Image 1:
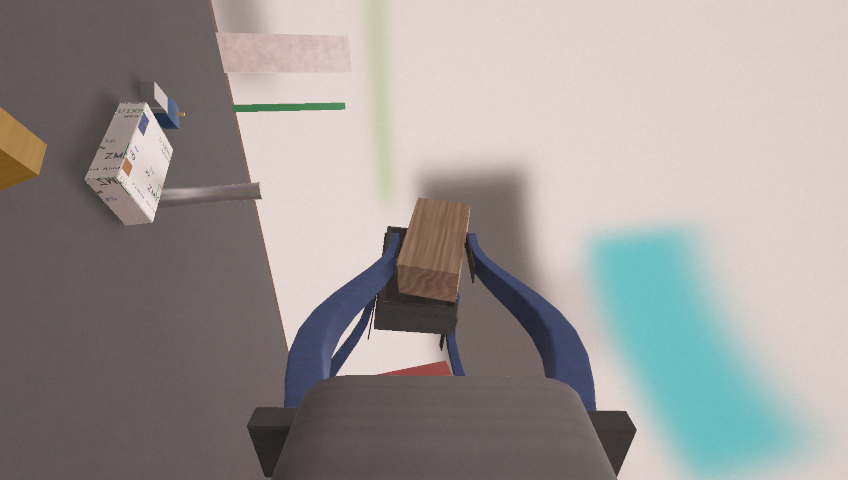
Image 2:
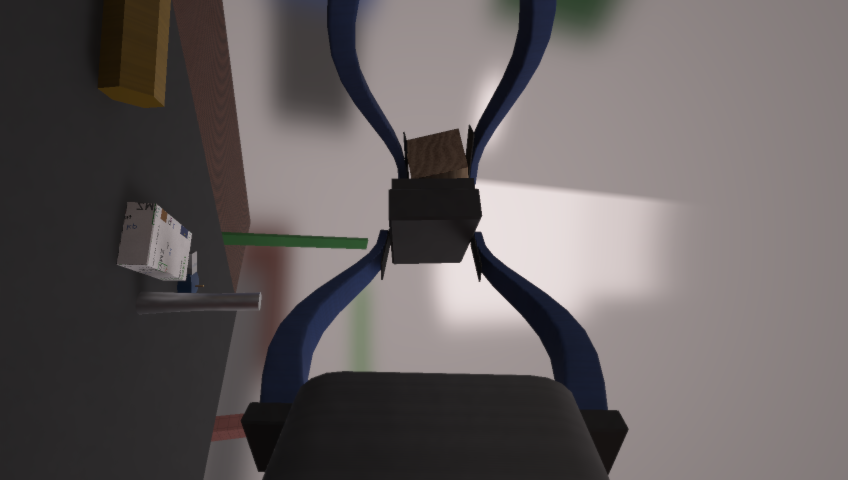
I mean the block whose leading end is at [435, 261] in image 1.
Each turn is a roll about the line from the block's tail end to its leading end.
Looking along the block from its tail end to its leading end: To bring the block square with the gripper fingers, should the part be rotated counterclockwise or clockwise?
Counterclockwise

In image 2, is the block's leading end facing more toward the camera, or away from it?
Toward

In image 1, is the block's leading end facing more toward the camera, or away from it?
Away

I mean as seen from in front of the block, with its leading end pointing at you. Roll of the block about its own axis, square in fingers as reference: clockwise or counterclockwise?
Counterclockwise

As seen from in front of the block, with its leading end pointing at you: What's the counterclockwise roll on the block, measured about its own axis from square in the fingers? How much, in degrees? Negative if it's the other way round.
11

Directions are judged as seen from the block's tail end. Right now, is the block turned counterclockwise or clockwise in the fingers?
Clockwise
